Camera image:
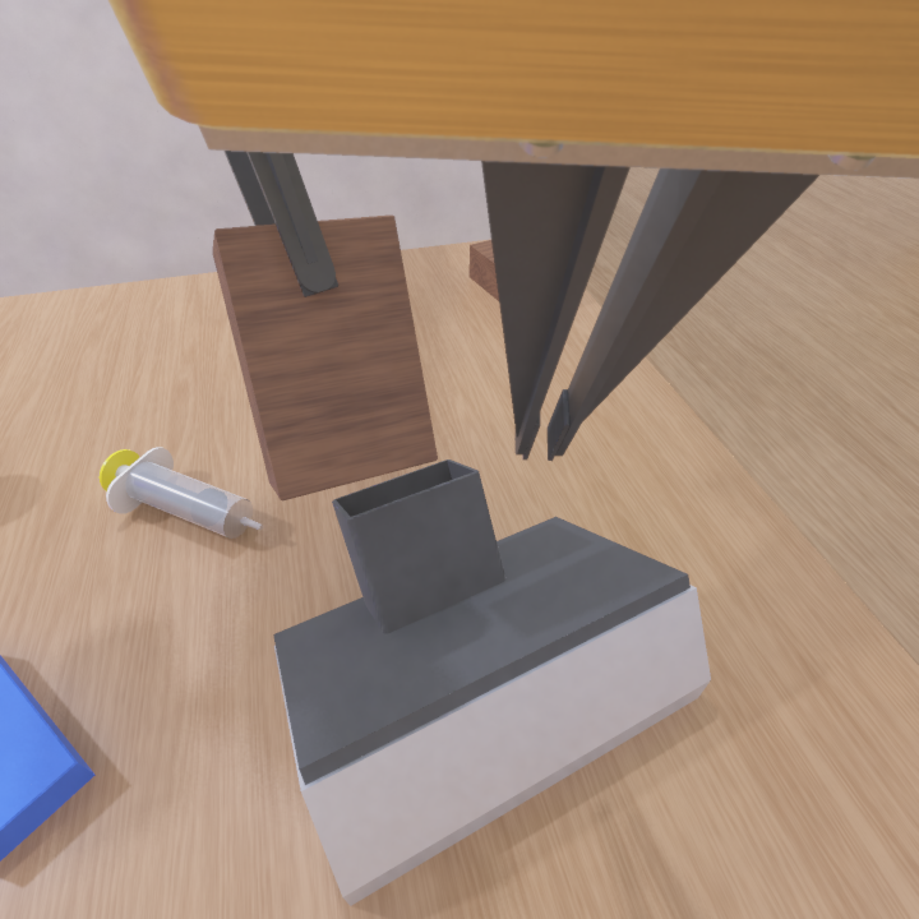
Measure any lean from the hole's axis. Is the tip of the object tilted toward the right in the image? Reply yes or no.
no

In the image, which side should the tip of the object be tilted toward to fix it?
Right

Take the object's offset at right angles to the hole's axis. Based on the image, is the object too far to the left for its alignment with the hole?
Yes

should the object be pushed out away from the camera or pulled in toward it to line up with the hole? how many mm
pushed out away from the camera, 45 mm
